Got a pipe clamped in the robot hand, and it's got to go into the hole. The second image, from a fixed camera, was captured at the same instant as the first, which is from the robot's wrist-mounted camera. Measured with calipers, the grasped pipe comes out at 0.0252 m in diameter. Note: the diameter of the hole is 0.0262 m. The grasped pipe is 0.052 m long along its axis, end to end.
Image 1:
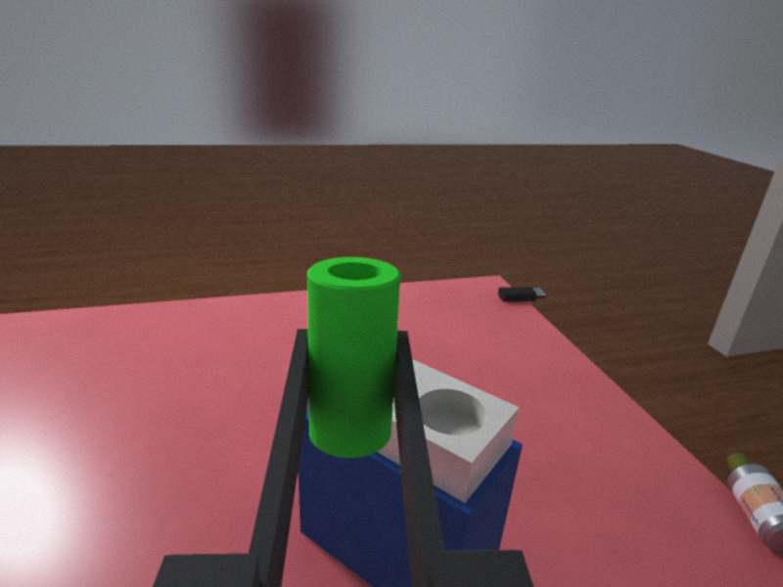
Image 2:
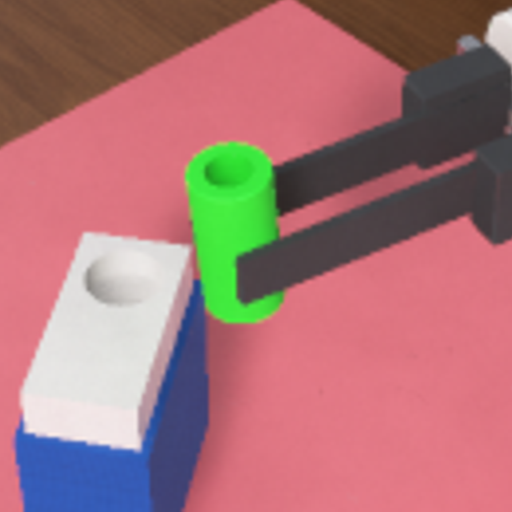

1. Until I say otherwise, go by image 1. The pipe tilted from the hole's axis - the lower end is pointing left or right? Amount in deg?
1° right
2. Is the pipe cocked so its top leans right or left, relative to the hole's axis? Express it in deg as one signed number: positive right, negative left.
-1
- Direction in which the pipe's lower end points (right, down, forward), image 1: [-0.05, 0.92, 0.38]
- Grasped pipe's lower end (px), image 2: x=244, y=293
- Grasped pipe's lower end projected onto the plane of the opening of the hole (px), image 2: x=244, y=321
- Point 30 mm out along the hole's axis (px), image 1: x=460, y=341
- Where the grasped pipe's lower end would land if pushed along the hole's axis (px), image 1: x=349, y=460
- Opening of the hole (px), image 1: x=450, y=410
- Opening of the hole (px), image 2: x=123, y=277
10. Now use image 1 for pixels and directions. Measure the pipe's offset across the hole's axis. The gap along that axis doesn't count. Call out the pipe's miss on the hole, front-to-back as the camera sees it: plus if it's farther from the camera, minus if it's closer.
-30 mm
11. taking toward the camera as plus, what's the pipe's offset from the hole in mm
+30 mm
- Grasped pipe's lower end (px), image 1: x=350, y=430
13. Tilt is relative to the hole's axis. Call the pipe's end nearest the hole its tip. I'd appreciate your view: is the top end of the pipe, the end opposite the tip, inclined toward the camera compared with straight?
No
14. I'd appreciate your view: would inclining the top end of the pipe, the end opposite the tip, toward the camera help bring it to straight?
Yes
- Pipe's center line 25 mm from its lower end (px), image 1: x=352, y=359
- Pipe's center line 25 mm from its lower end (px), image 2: x=237, y=236
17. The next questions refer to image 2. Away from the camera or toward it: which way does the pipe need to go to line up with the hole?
away
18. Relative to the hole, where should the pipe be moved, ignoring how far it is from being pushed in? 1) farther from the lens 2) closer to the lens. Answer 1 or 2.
1
